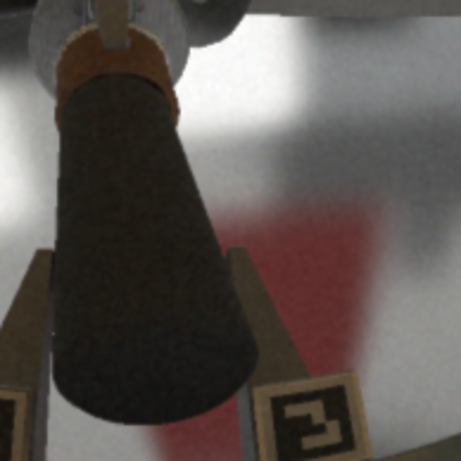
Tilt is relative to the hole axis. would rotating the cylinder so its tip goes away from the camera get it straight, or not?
no
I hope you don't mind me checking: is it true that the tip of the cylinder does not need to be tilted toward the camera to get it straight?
No
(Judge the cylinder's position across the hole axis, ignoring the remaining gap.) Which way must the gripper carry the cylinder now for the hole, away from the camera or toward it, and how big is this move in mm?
Away from the camera, 5.2 mm.
